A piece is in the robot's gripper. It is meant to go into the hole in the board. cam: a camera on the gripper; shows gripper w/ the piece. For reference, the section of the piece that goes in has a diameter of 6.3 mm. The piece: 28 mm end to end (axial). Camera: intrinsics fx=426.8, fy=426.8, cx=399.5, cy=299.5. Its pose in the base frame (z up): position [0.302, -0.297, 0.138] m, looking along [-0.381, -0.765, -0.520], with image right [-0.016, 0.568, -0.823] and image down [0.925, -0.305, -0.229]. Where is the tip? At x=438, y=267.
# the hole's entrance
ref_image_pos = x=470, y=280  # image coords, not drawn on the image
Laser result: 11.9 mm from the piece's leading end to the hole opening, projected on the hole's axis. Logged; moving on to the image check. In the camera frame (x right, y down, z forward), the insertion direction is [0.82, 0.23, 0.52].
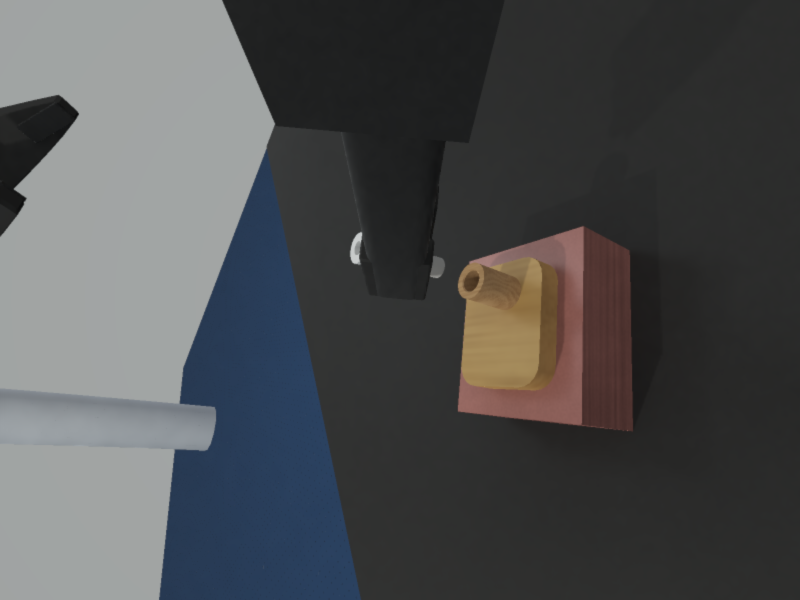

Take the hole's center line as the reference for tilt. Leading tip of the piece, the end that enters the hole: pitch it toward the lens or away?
Toward the lens
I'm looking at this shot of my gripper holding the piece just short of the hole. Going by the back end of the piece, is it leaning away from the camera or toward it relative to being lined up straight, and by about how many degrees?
Toward the camera, 2°
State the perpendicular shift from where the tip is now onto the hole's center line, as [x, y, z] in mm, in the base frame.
[1.5, 1.5, 0.0]
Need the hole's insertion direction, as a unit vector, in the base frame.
[0.00, 0.00, -1.00]
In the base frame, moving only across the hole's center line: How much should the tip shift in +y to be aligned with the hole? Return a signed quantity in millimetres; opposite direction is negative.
2
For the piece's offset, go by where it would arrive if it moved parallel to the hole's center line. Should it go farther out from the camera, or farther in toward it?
Farther in toward the camera, 2 mm.
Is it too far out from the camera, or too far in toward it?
Too far out from the camera, 2 mm.
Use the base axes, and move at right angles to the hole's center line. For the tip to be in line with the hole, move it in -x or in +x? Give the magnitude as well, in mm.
+x, 2 mm
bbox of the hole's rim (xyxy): [463, 269, 478, 291]
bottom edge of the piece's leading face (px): x=435, y=277
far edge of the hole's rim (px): x=464, y=278
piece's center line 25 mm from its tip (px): x=366, y=250
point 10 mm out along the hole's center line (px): x=446, y=272
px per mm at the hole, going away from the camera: 2.0
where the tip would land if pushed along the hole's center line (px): x=467, y=277
